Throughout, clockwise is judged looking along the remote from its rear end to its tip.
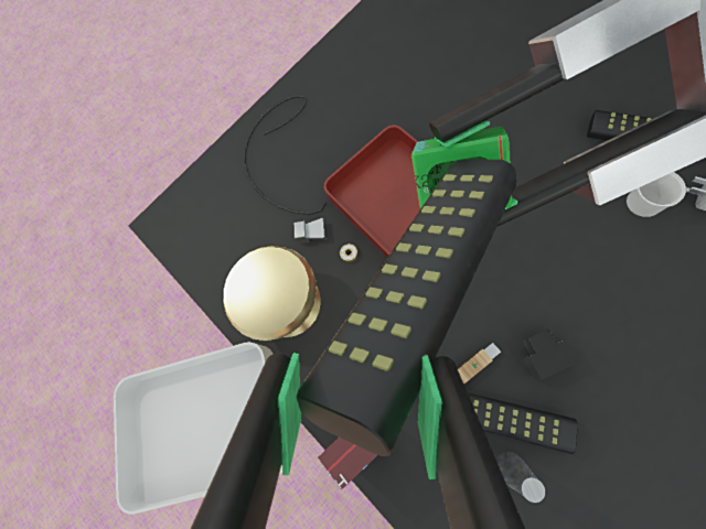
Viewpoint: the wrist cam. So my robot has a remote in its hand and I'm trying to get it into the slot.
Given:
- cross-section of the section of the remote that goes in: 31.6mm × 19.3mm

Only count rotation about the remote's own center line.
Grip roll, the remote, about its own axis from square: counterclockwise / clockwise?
counterclockwise
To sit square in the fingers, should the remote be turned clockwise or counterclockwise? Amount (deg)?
clockwise, 18.6 deg
